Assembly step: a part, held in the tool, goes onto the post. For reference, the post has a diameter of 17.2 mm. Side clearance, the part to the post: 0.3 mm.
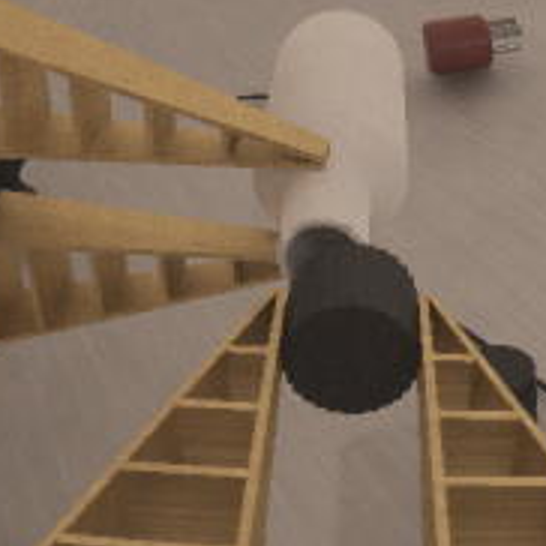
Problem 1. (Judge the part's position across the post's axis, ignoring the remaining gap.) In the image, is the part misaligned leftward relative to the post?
No

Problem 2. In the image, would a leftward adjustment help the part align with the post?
Yes

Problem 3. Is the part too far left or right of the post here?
right
